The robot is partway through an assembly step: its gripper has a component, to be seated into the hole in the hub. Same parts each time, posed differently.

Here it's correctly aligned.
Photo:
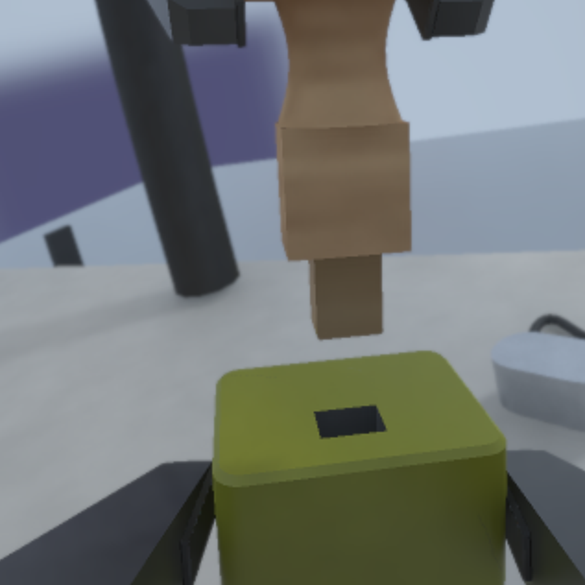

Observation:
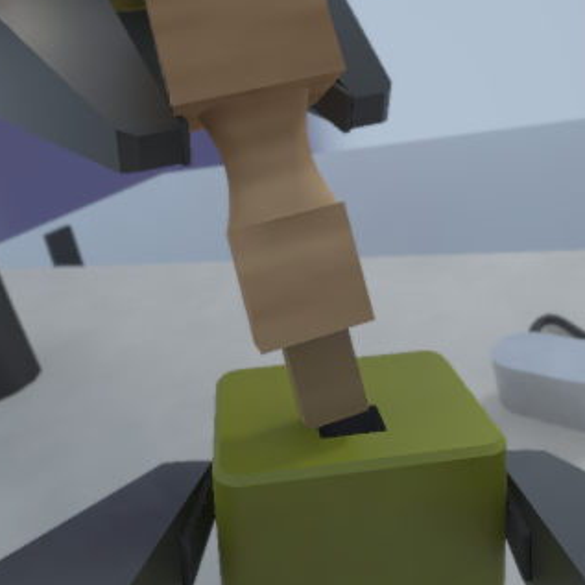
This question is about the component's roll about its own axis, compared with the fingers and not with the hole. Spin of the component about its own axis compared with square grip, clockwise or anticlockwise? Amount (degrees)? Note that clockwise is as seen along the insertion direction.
13° clockwise
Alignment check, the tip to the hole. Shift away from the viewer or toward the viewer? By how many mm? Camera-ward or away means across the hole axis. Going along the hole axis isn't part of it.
0.7 mm away
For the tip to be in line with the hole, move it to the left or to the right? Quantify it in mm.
1.5 mm right
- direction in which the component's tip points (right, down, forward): [0.25, 0.97, -0.05]

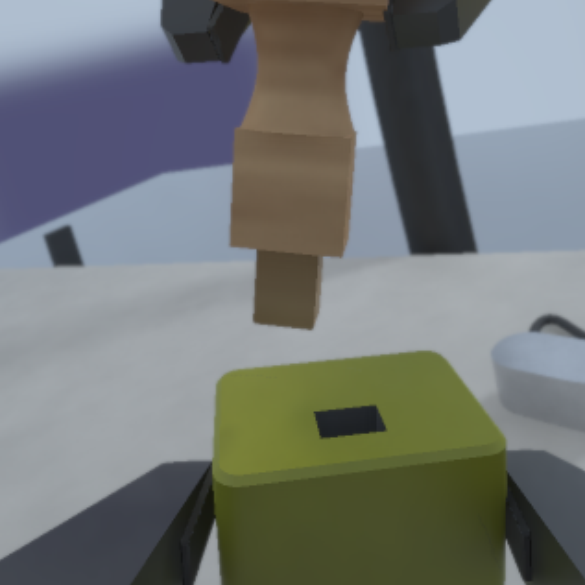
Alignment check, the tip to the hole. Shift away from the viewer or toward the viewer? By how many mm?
5.1 mm toward
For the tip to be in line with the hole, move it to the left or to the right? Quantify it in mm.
5.8 mm right
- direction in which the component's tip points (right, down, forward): [-0.07, 0.98, 0.16]

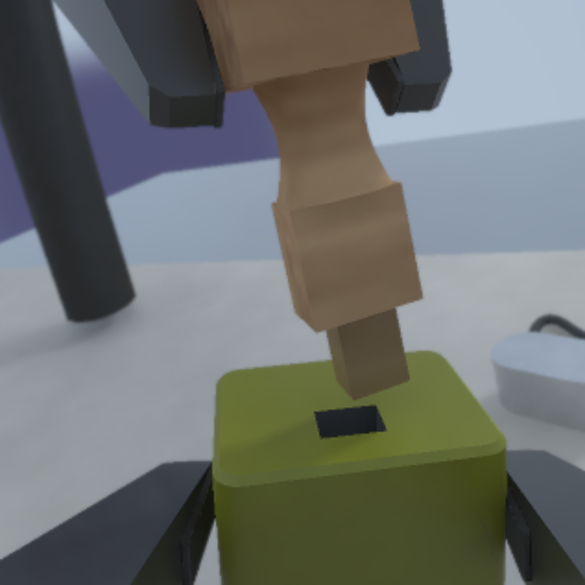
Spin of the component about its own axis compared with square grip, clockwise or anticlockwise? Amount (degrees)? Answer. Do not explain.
0°
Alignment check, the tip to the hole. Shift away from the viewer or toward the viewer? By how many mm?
2.0 mm toward
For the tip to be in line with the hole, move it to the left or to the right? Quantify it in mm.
2.4 mm left
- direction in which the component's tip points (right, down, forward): [0.20, 0.97, 0.12]

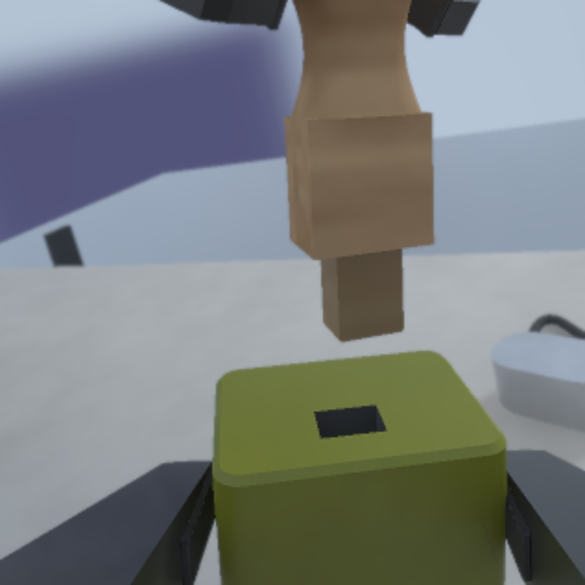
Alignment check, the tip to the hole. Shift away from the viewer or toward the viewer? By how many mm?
2.0 mm away
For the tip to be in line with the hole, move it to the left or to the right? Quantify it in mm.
1.5 mm left
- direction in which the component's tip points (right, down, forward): [0.04, 0.99, 0.15]

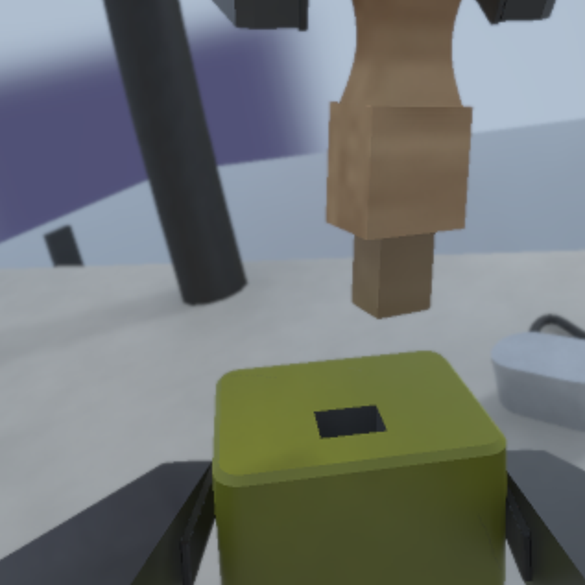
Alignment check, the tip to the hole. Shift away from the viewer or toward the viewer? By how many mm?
1.7 mm toward
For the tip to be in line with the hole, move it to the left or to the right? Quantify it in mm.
4.3 mm left
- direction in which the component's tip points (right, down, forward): [-0.03, 0.99, 0.16]

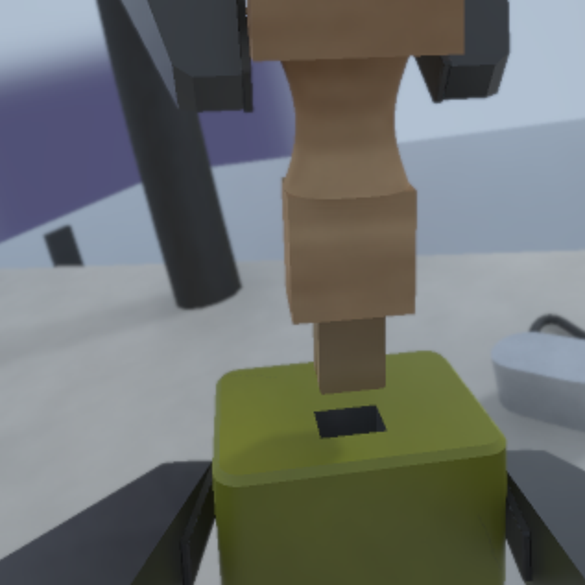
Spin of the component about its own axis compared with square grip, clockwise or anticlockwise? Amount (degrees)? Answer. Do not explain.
0°
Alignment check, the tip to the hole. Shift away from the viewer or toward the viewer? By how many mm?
0.1 mm toward
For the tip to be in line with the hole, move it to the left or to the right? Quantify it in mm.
0.1 mm left
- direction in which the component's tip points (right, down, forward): [0.03, 0.97, 0.25]

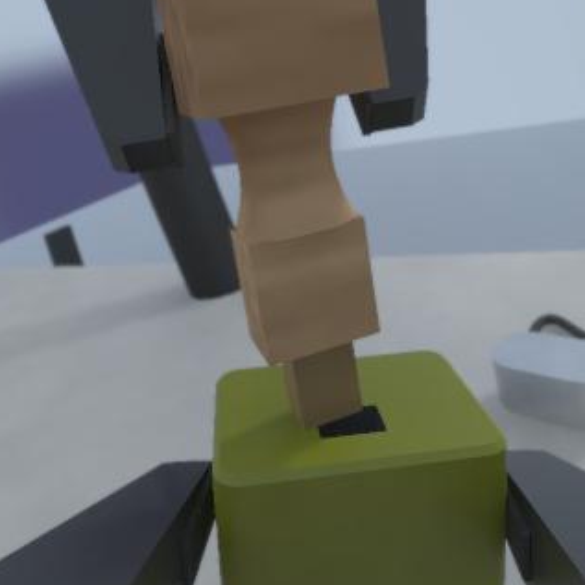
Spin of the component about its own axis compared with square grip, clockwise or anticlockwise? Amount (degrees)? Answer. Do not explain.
12° anticlockwise
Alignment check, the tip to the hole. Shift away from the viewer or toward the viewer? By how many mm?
1.3 mm toward
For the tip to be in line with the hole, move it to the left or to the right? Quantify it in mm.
2.3 mm right
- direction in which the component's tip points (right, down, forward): [0.15, 0.97, 0.20]
